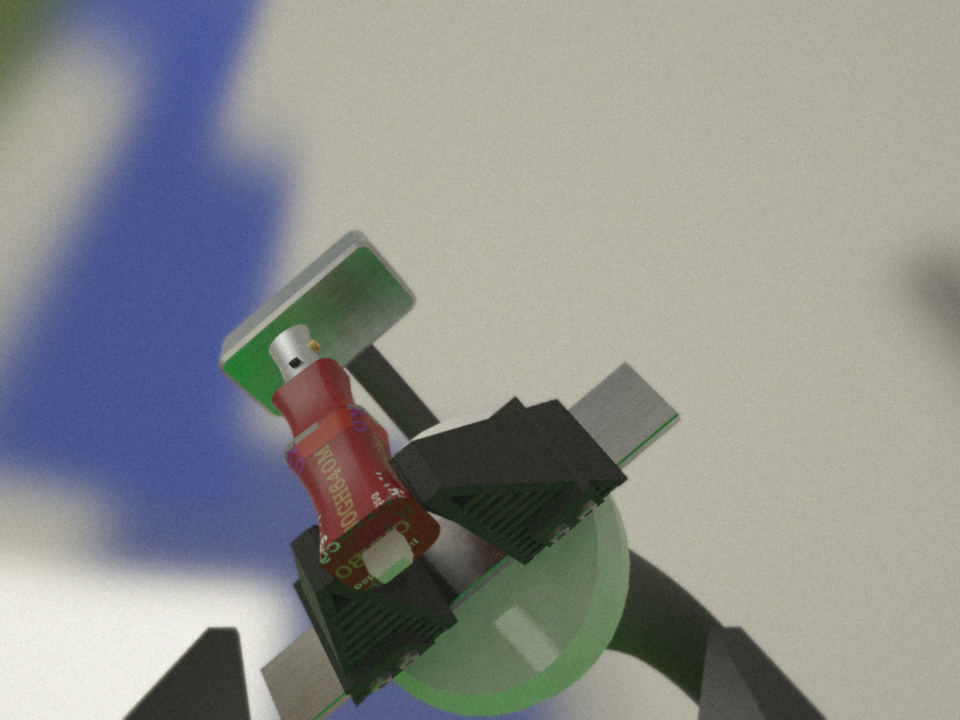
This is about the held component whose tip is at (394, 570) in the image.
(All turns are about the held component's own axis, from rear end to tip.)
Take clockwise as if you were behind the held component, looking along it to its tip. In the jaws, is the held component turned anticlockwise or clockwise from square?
anticlockwise
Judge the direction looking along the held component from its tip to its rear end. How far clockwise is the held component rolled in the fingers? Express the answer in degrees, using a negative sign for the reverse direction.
5.1
